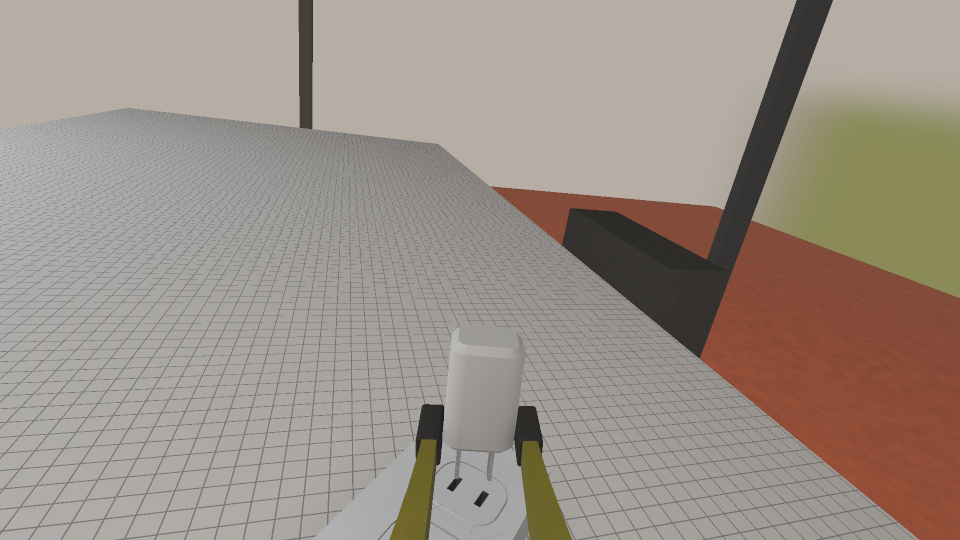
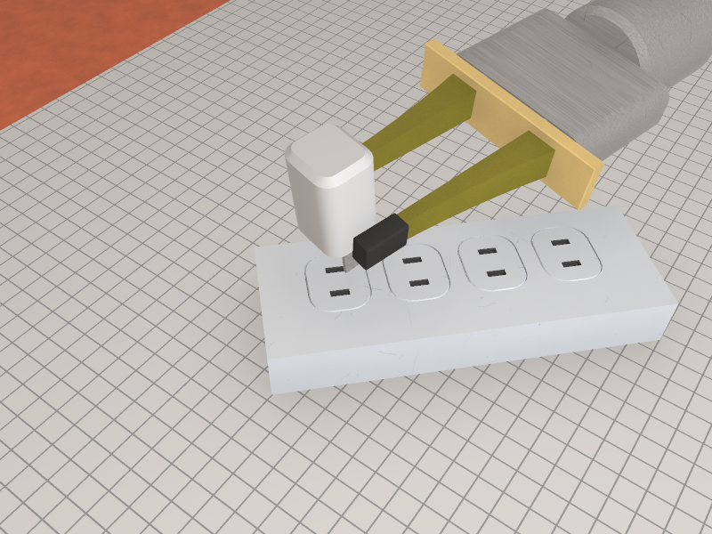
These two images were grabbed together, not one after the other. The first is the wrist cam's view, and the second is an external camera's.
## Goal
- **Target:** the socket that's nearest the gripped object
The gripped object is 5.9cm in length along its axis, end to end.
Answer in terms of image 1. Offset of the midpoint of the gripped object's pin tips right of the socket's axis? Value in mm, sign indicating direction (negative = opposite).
1
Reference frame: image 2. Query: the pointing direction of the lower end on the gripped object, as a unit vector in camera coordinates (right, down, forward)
[0.06, 0.60, 0.80]
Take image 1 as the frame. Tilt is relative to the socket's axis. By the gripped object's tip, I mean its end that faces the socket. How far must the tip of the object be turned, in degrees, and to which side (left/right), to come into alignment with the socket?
3 degrees, left
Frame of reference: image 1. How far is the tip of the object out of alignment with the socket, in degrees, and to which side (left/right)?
3 degrees, right
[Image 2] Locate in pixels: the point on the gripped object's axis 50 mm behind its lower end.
(330, 169)
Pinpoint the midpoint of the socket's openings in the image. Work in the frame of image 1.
(467, 491)
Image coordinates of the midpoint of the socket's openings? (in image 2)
(337, 281)
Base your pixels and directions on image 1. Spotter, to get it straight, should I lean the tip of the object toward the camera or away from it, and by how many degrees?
Away from the camera, 7°
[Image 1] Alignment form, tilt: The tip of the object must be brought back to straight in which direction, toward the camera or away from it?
The tip must be brought back 7° away from the camera.
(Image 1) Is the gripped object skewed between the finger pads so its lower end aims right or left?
left
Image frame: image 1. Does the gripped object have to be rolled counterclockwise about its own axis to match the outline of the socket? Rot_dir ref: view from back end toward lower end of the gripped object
no
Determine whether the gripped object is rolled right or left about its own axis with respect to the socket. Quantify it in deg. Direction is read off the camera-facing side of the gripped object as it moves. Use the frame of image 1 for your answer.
right, 29°
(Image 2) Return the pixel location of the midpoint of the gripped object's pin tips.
(341, 258)
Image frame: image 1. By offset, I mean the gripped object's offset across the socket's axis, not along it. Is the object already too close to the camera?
Yes
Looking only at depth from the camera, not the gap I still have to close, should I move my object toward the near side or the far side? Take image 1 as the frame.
Toward the far side.
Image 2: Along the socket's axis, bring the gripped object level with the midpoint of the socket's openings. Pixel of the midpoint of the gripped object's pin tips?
(341, 277)
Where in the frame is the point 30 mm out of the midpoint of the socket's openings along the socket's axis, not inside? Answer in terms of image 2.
(336, 227)
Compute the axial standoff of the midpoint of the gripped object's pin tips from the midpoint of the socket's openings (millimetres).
11 mm
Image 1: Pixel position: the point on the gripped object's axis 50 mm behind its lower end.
(485, 359)
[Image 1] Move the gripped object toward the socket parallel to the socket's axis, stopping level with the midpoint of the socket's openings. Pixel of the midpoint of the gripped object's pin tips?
(469, 496)
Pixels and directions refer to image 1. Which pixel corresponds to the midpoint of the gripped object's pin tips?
(472, 475)
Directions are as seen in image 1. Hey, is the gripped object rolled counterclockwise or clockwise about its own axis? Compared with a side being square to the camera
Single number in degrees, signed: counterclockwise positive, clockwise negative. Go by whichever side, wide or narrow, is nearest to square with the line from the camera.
5
